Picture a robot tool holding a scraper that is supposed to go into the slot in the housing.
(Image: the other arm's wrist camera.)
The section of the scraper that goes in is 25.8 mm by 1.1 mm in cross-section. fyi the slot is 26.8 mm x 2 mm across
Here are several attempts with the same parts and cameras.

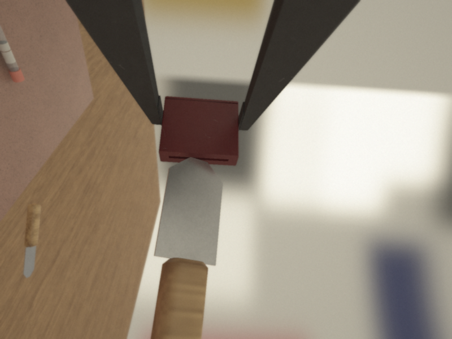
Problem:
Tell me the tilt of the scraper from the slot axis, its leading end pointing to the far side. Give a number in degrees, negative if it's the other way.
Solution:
0.0
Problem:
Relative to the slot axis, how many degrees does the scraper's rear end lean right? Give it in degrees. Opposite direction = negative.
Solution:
-3.6
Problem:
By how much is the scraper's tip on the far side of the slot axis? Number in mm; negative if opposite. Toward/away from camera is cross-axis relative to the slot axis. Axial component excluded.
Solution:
+0.3
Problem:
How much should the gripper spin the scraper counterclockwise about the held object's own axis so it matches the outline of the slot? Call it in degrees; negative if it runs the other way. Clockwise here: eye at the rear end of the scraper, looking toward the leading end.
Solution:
+23.7
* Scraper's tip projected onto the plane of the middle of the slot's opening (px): [198, 159]
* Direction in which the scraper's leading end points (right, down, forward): [0.08, -0.90, 0.43]
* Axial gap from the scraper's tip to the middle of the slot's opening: 0.4 mm

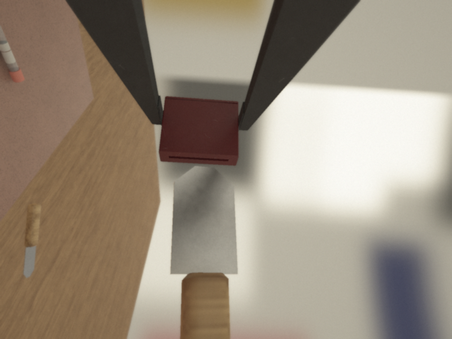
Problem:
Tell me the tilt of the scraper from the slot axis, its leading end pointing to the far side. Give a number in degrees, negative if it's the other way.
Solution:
-0.2
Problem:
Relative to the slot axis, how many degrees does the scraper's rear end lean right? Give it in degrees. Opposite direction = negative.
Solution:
+2.5
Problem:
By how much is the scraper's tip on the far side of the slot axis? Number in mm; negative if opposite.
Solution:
-3.0
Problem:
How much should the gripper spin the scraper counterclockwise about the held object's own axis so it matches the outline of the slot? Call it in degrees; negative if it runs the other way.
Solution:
+10.2
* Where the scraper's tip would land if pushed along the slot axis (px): [205, 156]
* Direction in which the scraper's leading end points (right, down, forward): [-0.03, -0.91, 0.42]
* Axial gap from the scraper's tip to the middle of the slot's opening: 5.4 mm

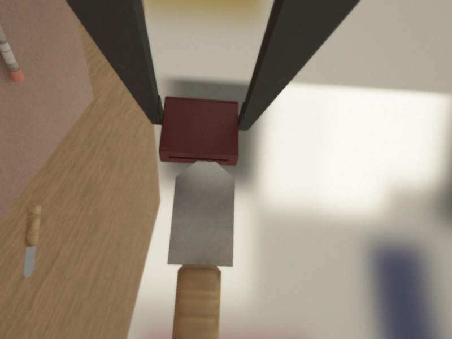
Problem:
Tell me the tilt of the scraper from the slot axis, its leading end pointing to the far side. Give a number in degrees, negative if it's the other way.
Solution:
-3.8
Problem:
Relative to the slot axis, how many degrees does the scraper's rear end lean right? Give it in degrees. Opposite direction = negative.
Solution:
-0.9
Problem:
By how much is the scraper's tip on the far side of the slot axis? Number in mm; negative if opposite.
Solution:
-1.1
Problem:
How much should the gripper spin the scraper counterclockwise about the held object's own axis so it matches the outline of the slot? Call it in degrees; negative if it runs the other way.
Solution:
-4.3
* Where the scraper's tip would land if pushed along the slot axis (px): [206, 158]
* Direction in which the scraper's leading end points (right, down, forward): [0.03, -0.93, 0.36]
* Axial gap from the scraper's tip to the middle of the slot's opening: 1.8 mm
